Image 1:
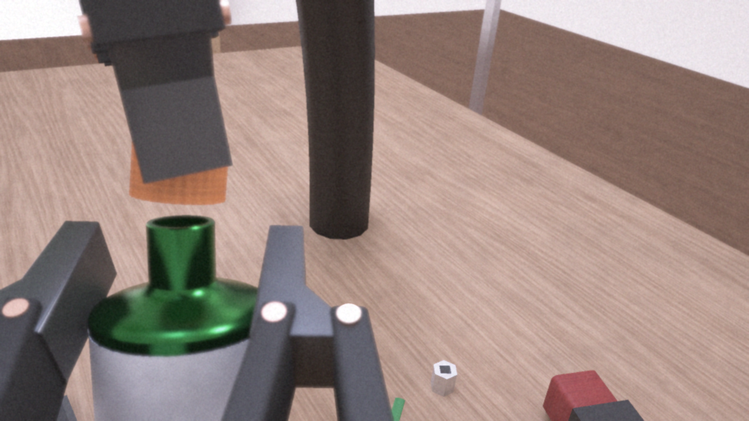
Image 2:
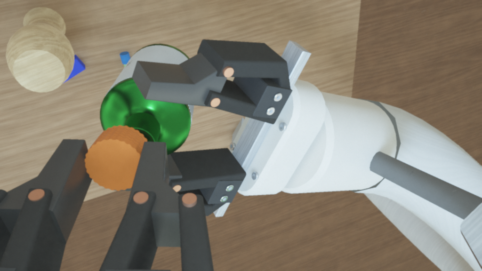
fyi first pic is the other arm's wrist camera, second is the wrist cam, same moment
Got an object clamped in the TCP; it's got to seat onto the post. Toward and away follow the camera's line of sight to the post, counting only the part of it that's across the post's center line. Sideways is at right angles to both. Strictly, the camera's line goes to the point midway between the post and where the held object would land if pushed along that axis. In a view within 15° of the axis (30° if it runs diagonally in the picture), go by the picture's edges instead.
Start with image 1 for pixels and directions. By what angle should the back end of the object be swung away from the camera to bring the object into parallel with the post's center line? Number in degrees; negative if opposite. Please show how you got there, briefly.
If it were straight, the object would be seen about 80° from end-on
It's seen about 82° from end-on
Its back end leans 82 - 80 = 2° farther from the camera, so its leading end points closer to the camera
So: -2

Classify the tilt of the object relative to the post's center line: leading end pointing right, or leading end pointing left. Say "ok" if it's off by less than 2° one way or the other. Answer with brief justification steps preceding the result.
Leading end at [178, 197]
10 mm back along its center line: [181, 156]
If it were straight, that would be at [176, 156]
The difference has a component of 4.2 px right
At about 4.4 px/mm, that's 4.2 / 4.4 = 1.0 mm
Its back end leans asin(1.0 / 10) = 6° that way, so its leading end points left
So: Left

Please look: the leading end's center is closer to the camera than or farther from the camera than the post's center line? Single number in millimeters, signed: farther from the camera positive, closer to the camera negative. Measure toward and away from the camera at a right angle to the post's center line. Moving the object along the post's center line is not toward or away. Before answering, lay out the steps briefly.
Image 1: leading end at [178, 197], post at [180, 221]
Image 2: leading end at [123, 150], post at [136, 144]
Let g be the gap along the axis, d the offset away from image 1's camera, and s the offset to the right in image 1
s ≈ -0.4 mm
In image 1 it looks 5.8 mm out along the axis: 0.98 g + 0.21 d = 5.8
In image 2 it looks -4.1 mm across the axis (right is positive): -0.95 d - 0.3 s = -4.1
Solving: g = 5.0 mm, d = 4.4 mm
So: 4.4
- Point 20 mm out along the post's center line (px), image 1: [177, 136]
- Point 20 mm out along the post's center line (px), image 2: [126, 171]
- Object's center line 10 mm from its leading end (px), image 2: [116, 161]
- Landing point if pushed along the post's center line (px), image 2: [126, 143]
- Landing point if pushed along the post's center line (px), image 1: [179, 217]

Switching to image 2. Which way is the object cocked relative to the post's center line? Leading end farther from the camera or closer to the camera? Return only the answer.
Farther

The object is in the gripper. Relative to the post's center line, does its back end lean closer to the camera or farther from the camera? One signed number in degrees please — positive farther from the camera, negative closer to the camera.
-5
